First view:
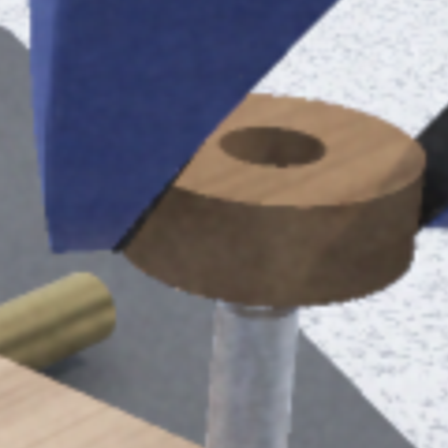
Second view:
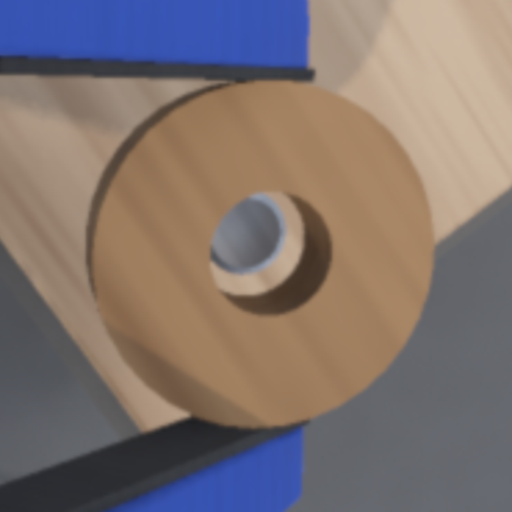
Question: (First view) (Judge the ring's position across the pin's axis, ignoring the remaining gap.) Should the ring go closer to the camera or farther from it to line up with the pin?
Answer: Farther
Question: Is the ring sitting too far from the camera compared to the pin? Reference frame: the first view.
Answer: No
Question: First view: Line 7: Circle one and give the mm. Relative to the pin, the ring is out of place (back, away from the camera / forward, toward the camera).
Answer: Forward, toward the camera, 0.9 mm
